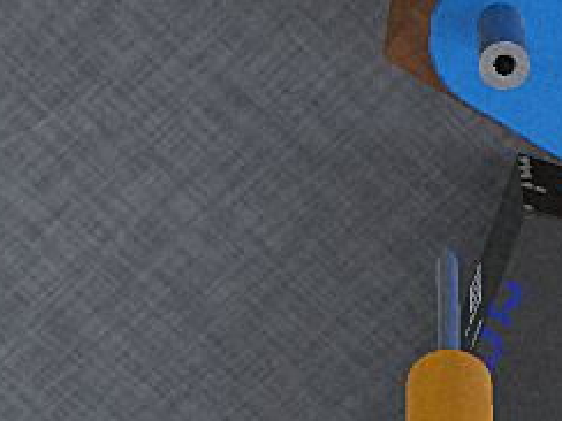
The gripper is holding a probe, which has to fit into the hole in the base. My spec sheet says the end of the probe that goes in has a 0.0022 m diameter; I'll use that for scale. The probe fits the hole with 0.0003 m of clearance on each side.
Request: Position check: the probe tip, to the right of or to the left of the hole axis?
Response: left
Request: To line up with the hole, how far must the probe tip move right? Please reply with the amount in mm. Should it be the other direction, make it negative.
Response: 7
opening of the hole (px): [504, 65]
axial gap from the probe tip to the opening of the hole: 30 mm
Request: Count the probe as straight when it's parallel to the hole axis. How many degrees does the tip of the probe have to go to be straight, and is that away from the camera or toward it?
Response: 6.9°, away from the camera
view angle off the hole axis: 18.9°
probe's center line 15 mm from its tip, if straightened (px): [446, 311]
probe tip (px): [447, 246]
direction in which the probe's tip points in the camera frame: [-0.01, -0.46, 0.89]
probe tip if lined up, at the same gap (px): [513, 157]
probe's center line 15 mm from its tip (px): [448, 326]
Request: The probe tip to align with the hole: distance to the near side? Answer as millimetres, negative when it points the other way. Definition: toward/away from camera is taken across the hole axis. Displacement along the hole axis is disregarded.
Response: 10
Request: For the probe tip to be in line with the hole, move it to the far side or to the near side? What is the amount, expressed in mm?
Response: 10 mm to the near side
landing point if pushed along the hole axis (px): [447, 144]
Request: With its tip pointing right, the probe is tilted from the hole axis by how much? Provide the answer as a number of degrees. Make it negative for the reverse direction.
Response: -0.3
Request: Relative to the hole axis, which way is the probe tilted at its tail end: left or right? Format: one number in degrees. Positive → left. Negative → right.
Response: -0.3
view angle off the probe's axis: 32.4°
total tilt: 6.9°
